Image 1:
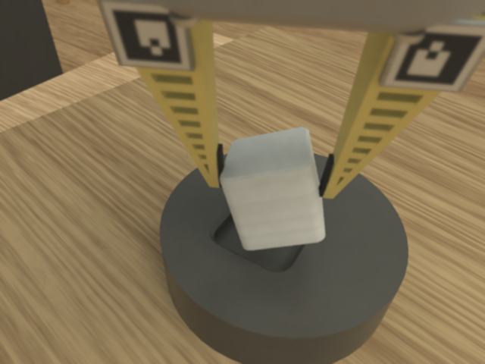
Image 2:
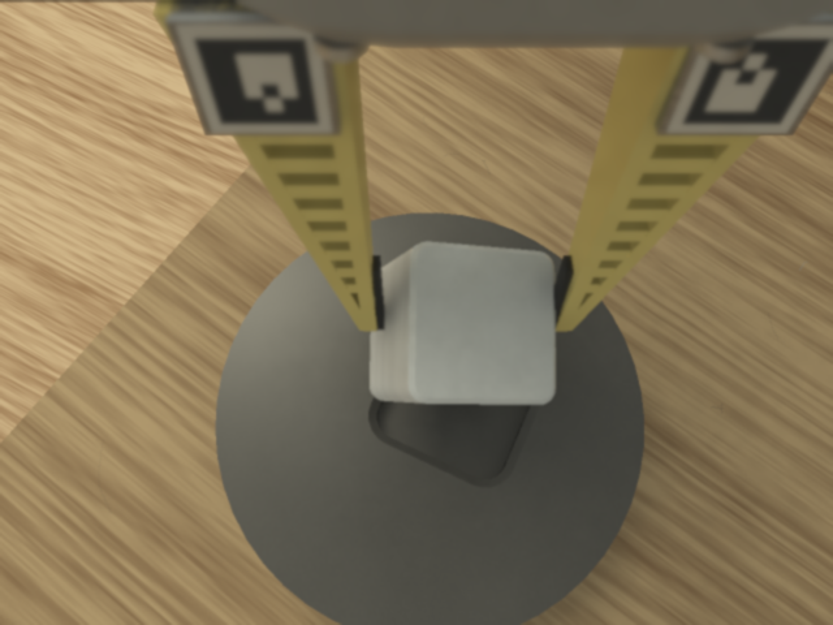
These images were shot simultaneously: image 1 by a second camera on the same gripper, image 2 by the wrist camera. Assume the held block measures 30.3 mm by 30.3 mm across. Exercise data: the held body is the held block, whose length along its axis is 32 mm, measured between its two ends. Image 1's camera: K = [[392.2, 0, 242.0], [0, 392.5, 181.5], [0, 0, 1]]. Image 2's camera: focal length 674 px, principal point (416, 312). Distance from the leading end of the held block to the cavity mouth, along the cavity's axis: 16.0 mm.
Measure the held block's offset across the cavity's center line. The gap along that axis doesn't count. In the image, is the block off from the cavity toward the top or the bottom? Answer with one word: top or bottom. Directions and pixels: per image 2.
top
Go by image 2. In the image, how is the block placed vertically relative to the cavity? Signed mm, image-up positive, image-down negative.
+10.8 mm
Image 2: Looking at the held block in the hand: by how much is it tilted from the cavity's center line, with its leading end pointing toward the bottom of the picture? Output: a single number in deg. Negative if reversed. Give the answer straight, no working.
-9
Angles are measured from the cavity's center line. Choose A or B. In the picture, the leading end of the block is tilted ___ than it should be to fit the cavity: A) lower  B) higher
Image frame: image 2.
B
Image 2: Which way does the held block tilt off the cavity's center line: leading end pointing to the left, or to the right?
Left
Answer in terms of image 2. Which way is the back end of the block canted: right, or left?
It's canted right.
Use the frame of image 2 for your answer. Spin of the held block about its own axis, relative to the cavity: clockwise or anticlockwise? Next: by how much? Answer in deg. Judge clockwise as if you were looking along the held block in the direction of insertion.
Anticlockwise, 25°
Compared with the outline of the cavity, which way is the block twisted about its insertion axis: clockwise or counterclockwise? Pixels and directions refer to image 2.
It's twisted counterclockwise.
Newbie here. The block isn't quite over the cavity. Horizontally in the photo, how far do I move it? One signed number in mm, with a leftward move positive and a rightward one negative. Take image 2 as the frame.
-7.4 mm
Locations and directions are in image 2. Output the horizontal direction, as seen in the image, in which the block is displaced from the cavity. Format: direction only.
left
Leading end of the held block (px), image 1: (284, 221)
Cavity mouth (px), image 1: (264, 226)
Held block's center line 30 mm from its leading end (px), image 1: (266, 155)
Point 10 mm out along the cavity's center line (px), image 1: (266, 210)
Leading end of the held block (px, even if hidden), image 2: (432, 336)
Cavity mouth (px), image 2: (460, 392)
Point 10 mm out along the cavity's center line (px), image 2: (463, 386)
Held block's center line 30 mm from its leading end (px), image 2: (483, 324)
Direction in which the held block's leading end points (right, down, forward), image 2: [-0.31, 0.11, 0.95]
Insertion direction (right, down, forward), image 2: [0.00, 0.27, 0.96]
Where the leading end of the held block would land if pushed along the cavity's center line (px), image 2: (431, 350)
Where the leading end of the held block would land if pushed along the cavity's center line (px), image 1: (280, 247)
